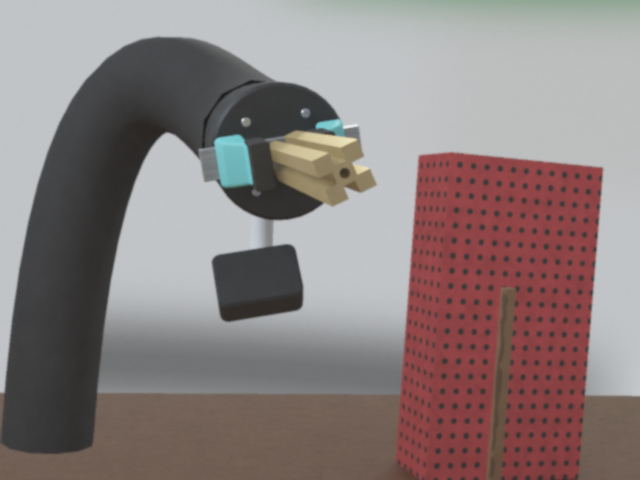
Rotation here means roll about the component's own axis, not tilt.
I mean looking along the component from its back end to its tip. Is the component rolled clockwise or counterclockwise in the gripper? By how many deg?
clockwise, 16°
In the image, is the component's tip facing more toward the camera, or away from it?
toward
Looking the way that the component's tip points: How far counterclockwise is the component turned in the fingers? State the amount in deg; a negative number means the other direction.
-16
